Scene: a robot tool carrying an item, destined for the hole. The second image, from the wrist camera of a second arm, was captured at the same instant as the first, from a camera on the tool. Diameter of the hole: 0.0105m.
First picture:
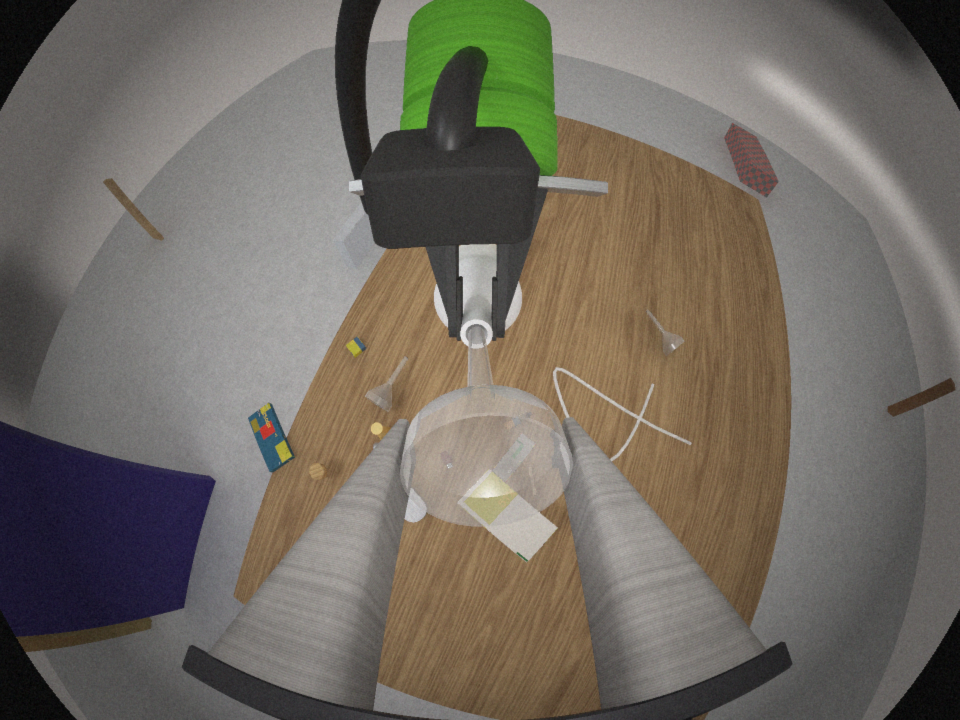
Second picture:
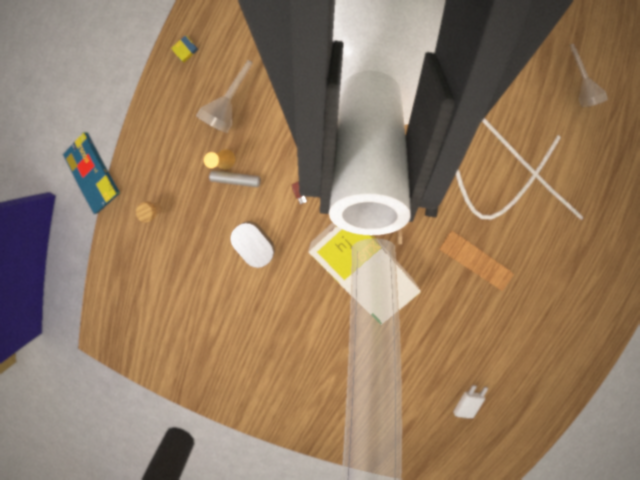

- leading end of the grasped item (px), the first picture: x=476, y=333
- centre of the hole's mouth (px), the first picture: x=476, y=334
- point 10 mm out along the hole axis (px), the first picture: x=476, y=343
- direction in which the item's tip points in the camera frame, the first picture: [-0.04, -0.48, 0.87]
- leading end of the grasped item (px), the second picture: x=373, y=248
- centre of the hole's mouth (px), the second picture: x=369, y=216
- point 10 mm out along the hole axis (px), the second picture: x=368, y=266
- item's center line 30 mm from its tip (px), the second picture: x=373, y=438
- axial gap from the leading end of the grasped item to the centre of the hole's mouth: 8.2 mm
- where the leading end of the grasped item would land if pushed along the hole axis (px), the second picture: x=374, y=205
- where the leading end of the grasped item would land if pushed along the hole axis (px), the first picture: x=477, y=326
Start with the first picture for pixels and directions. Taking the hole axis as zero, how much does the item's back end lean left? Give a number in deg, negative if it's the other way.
-3
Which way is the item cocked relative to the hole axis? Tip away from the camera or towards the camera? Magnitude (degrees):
away, 1 deg
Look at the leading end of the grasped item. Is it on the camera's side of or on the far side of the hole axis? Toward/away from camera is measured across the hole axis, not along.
camera's side
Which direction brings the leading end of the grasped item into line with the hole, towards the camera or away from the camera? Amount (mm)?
away, 4.0 mm
